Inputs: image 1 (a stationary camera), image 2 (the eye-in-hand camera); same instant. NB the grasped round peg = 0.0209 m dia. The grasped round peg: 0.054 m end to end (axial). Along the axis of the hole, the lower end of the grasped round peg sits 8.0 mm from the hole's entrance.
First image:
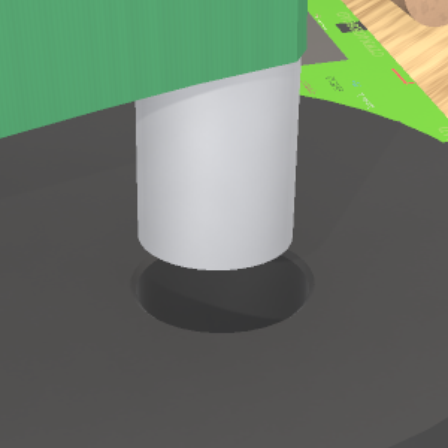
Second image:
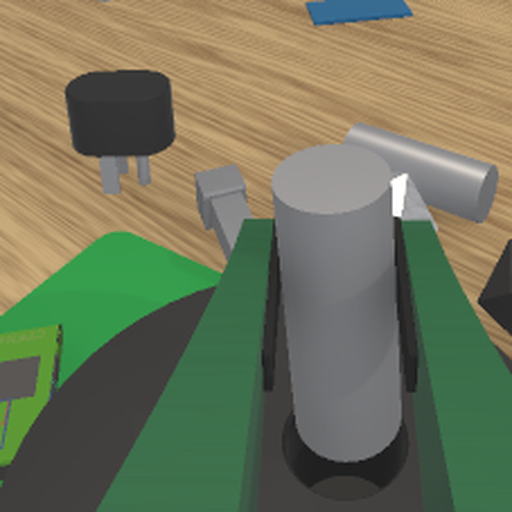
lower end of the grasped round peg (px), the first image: (215, 233)
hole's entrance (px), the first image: (222, 281)
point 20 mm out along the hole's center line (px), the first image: (220, 150)
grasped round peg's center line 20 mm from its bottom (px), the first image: (217, 91)
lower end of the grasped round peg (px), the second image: (348, 413)
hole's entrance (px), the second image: (345, 438)
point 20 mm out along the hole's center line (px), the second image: (344, 363)
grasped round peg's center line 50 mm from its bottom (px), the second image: (332, 198)
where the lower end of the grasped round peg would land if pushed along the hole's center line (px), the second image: (348, 442)
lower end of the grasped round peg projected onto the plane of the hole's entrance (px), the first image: (216, 284)
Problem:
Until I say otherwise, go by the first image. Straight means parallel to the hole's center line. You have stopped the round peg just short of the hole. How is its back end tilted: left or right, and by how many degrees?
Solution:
Right, 2°
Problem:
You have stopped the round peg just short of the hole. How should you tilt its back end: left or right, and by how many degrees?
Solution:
Left, 2°
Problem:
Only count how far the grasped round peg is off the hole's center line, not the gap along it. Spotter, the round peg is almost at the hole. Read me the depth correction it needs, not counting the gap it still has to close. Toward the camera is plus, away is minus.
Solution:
-0.6 mm
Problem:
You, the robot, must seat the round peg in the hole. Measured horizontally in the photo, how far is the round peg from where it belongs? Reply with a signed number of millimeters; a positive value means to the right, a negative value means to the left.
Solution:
-0.9 mm
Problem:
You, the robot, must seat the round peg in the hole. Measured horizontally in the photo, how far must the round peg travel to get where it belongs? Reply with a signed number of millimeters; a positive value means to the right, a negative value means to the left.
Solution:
+0.9 mm
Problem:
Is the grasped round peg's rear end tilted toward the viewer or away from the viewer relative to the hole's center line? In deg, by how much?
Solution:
away, 3 degrees
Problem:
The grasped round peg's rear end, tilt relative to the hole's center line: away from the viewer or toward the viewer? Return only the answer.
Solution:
away
